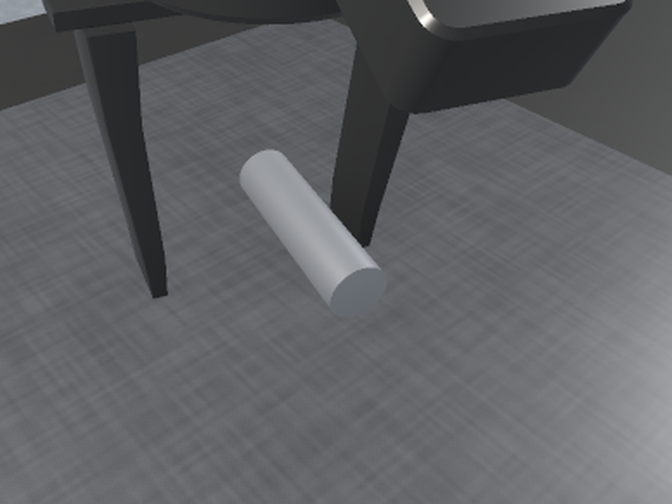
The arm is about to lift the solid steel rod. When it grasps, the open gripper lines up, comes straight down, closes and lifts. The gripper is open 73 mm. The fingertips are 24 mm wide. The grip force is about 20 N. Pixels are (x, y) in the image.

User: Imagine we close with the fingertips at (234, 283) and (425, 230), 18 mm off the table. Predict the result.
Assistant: It slips out of the fingers as they lift.
